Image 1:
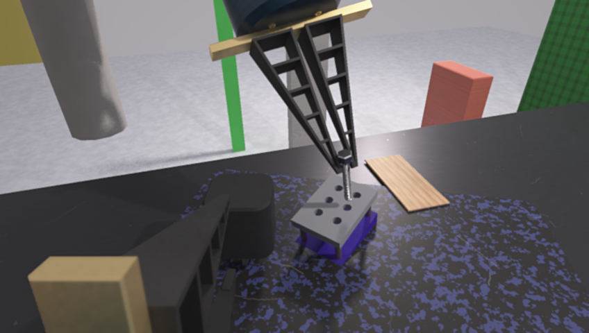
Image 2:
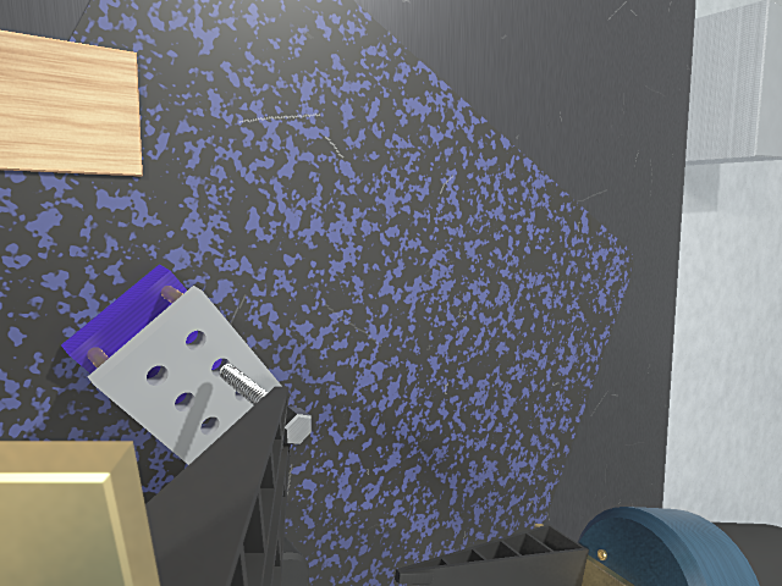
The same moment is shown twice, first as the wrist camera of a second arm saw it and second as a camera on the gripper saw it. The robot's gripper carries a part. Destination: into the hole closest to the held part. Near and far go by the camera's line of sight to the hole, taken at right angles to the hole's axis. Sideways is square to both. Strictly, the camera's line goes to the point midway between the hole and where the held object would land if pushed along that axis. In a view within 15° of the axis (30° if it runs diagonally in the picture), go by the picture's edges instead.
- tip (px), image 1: (348, 198)
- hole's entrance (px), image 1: (347, 207)
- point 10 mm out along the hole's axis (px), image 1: (346, 198)
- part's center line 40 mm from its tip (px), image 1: (345, 159)
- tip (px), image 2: (226, 371)
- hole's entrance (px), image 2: (221, 367)
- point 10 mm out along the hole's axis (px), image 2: (234, 377)
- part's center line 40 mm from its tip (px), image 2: (289, 422)
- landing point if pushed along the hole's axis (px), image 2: (216, 363)
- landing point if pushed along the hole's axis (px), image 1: (348, 205)
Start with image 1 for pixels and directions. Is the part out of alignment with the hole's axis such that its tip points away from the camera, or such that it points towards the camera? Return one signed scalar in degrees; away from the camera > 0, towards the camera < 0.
1
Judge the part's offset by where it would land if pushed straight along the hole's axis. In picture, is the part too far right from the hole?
Yes
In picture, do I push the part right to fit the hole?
No
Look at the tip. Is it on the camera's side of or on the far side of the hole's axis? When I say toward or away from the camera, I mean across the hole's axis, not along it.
far side
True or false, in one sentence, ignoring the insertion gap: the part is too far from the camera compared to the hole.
True, it is too far from the camera.
